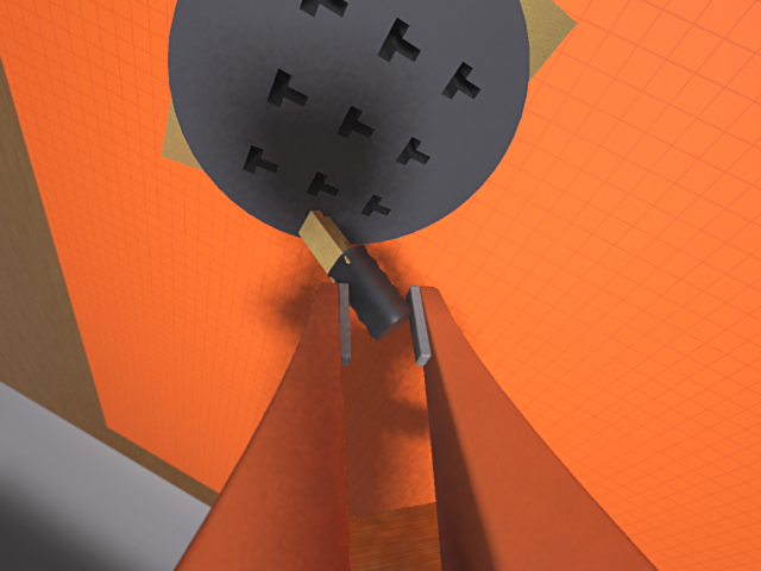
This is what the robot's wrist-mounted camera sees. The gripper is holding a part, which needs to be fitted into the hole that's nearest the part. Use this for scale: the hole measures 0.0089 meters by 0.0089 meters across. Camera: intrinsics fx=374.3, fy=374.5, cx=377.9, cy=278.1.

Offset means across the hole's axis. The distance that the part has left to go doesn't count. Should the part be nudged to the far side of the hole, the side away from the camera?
Yes
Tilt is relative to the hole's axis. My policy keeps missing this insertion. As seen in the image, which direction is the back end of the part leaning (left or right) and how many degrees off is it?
Right, 31.2 degrees
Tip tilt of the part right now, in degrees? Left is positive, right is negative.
+31.2°
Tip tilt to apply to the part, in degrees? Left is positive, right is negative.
-31.2°
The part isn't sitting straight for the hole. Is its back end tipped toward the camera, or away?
Away
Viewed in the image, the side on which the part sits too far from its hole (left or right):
Left
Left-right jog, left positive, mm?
-2.6 mm
